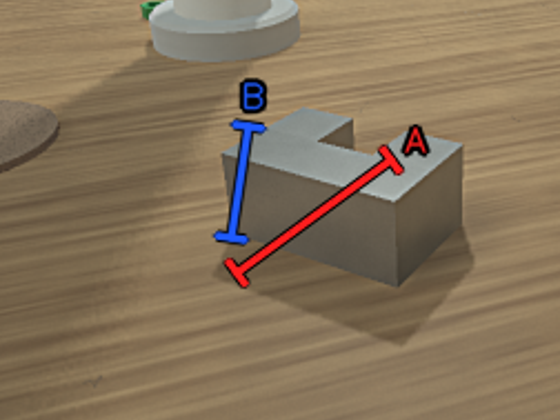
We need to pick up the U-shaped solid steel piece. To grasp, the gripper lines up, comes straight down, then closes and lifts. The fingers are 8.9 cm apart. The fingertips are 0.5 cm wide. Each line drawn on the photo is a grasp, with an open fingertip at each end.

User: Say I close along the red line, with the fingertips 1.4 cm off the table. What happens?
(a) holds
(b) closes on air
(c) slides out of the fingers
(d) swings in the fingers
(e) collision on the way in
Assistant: a
